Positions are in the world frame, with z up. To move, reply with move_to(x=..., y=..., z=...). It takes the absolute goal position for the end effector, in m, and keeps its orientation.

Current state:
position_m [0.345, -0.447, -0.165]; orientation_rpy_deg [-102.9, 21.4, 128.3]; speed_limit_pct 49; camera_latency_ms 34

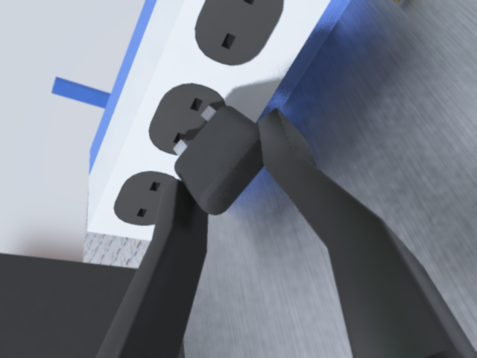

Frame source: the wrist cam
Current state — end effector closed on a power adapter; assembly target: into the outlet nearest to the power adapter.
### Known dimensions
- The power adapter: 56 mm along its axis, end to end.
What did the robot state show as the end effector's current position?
[0.345, -0.447, -0.165]
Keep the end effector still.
move_to(x=0.345, y=-0.447, z=-0.165)
